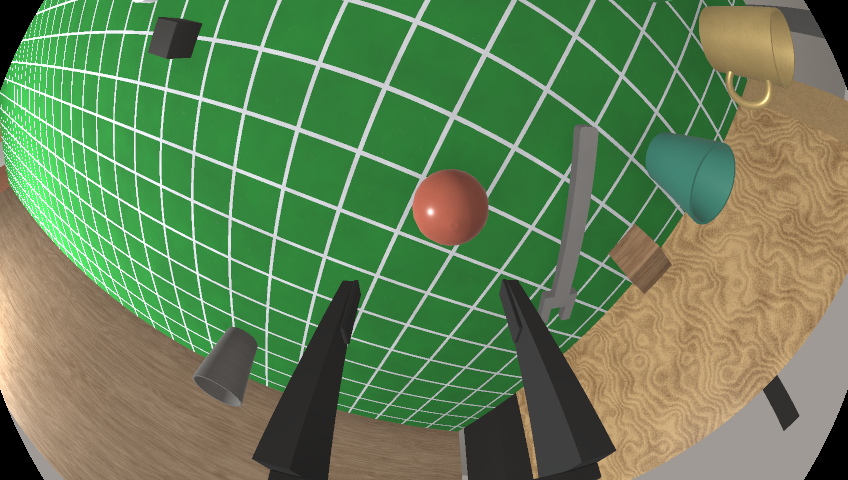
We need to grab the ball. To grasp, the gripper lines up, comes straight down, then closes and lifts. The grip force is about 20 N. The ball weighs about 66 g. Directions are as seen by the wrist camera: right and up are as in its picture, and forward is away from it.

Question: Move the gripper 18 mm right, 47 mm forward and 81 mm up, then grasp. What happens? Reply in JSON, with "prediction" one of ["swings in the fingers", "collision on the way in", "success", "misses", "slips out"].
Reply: {"prediction": "misses"}

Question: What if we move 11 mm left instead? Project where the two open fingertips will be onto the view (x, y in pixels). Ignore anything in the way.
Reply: [338, 286] and [479, 287]

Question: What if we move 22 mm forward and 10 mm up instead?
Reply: [368, 264] and [490, 264]

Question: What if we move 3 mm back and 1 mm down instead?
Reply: [359, 290] and [502, 289]

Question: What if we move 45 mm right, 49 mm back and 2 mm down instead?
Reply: [462, 318] and [632, 303]

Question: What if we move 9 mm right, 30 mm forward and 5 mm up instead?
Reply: [384, 271] and [500, 270]

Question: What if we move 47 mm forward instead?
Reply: [375, 275] and [481, 275]

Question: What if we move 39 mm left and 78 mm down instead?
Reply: [305, 407] and [423, 417]

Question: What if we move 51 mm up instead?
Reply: [360, 188] and [500, 188]
